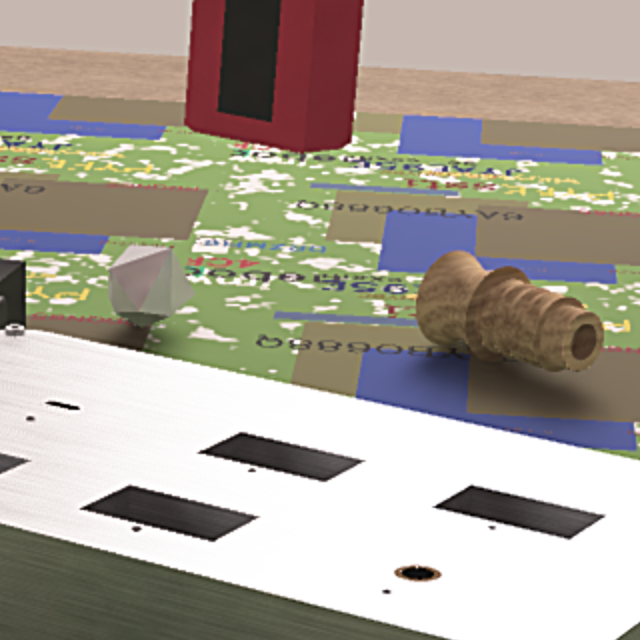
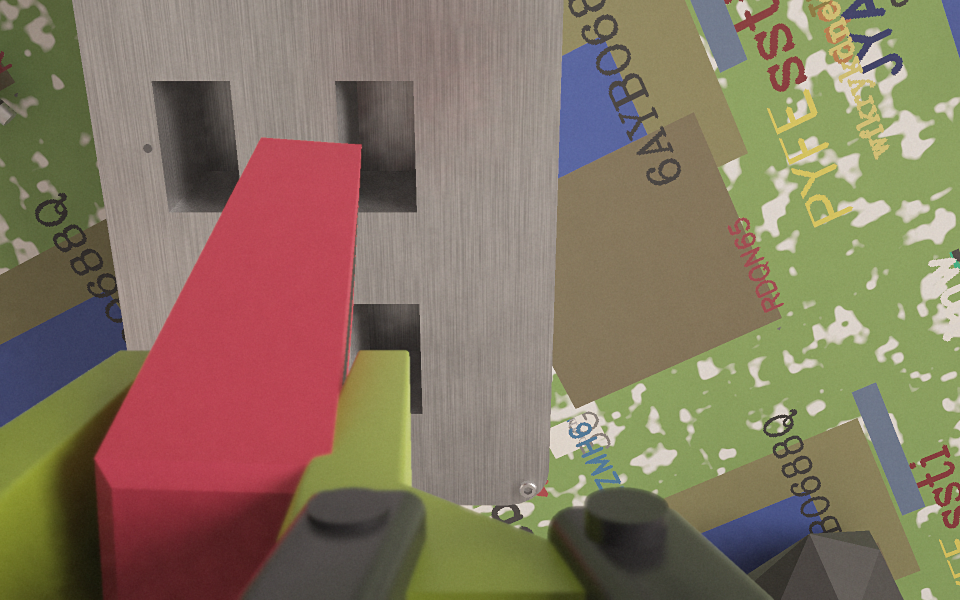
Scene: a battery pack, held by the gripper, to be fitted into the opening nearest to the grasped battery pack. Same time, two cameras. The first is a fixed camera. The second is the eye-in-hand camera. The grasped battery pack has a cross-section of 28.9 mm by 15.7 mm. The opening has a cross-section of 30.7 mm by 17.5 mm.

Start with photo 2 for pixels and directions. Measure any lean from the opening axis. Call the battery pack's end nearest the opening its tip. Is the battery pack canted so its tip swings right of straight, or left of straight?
Left
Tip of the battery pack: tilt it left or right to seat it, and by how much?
Right by 5°
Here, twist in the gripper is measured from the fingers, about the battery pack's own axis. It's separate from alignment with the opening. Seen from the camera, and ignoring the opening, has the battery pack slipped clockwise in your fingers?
Yes
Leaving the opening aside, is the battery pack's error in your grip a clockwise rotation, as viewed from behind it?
Yes
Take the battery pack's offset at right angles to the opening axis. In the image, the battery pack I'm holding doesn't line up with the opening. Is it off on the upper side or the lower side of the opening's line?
upper
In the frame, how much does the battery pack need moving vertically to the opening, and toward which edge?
3.1 mm, toward the bottom edge
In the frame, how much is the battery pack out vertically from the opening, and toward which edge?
3.1 mm, toward the top edge
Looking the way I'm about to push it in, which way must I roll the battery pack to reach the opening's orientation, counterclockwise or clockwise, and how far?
Counterclockwise, 6°.
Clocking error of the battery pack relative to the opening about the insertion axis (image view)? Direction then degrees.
CW 6 deg
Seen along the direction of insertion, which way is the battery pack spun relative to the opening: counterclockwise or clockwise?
It's spun clockwise.
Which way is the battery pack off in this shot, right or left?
It's off to the left.
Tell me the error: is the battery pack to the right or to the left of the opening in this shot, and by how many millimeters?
To the left, 4.4 millimeters
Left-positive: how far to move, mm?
-4.4 mm
